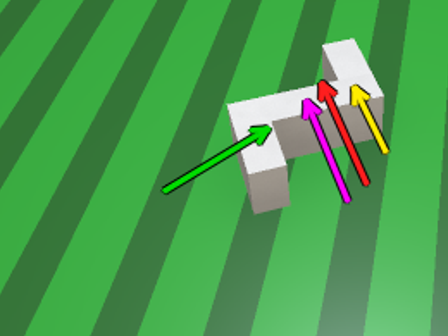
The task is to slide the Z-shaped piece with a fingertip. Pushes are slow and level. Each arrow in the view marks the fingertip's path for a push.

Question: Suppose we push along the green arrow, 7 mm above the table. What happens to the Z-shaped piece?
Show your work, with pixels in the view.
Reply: The push goes from (165, 190) to (267, 129).
In the view, it goes mostly right.
The center of mass is at (306, 121). Projected to the push's height, it's at (307, 132).
The push's line passes above the center of mass.
Pushing right, above the center of mass, turns it clockwise.
Answer: It slides, and turns clockwise by about 5° (seen from above).
